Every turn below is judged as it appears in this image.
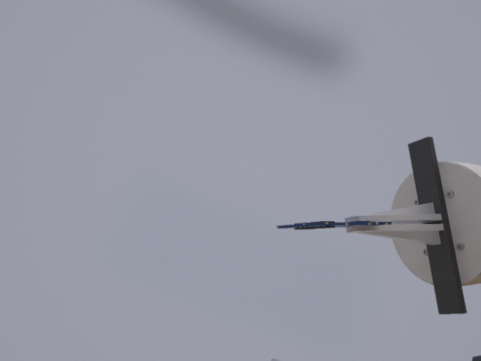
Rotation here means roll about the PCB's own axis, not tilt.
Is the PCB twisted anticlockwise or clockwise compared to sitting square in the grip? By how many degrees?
7° clockwise
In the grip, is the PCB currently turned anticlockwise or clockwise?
Clockwise
